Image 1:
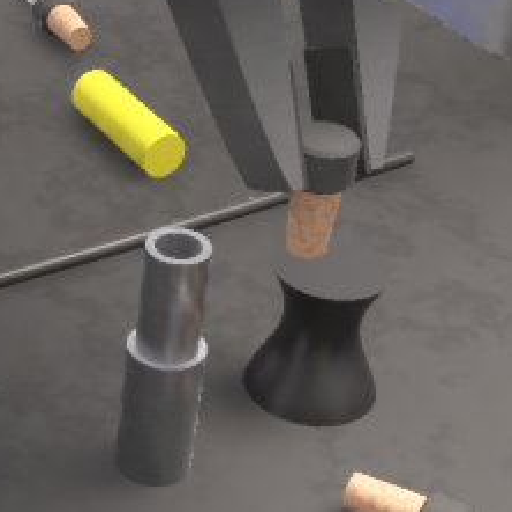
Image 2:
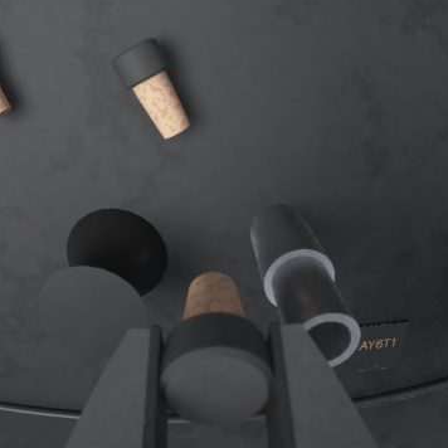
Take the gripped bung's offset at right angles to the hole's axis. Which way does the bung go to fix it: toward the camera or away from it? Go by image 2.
Away from the camera, 22.2 mm.

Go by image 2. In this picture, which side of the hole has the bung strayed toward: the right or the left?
It has strayed toward the left.
